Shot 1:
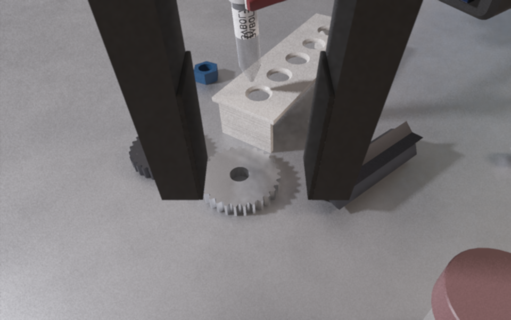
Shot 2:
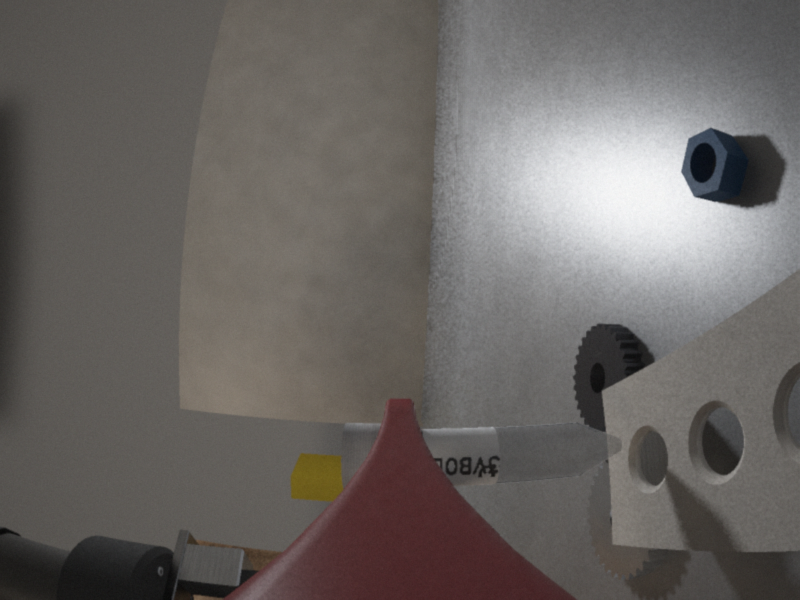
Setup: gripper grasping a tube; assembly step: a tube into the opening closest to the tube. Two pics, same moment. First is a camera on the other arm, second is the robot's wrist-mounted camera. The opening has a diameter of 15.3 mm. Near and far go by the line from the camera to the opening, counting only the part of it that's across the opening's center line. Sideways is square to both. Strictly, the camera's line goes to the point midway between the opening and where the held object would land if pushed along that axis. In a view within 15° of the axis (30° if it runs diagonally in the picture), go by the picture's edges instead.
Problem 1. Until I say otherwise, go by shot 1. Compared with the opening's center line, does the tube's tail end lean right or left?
Left
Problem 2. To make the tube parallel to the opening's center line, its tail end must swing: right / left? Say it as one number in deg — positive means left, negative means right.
-2
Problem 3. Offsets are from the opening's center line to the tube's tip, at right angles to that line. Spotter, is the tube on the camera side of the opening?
No
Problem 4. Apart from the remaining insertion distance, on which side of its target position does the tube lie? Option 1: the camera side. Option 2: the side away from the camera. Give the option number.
2
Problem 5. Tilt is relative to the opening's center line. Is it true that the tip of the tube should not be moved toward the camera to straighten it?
No
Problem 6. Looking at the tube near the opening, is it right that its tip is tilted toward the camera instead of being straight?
No
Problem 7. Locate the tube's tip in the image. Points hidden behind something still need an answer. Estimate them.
(251, 80)
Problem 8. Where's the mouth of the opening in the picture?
(258, 93)
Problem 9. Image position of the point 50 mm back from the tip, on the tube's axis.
(244, 6)
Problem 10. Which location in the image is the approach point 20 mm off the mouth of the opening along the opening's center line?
(257, 66)
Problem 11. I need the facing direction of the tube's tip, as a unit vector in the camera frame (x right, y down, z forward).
[0.07, 0.64, 0.76]
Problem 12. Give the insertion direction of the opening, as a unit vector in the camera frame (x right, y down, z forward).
[0.04, 0.70, 0.71]
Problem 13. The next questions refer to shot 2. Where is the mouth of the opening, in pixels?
(646, 459)
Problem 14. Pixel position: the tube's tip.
(619, 444)
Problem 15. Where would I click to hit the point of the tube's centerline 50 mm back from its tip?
(427, 457)
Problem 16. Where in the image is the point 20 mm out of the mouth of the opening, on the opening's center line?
(583, 466)
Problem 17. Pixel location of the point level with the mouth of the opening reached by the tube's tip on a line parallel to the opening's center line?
(644, 441)
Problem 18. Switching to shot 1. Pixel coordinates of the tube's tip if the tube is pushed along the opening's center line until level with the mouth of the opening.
(252, 91)
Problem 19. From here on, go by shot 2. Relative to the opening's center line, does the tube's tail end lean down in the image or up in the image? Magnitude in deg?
Down, 1°
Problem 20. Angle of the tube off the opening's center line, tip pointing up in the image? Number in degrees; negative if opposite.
1
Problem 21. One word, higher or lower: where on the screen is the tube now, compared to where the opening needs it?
higher
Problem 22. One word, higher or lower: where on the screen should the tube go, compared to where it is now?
lower
